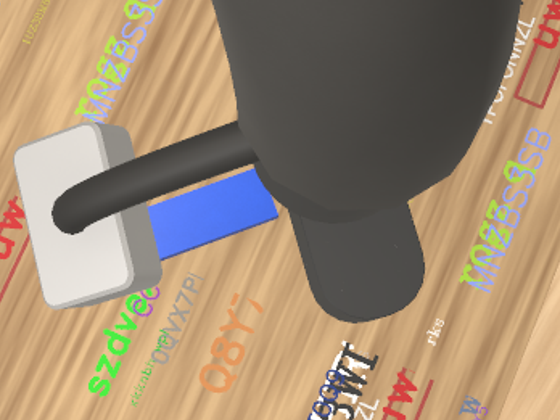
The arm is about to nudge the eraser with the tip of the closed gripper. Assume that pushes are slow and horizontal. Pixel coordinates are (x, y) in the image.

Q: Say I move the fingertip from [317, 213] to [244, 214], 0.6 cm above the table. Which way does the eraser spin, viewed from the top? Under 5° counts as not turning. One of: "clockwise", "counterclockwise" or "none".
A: none
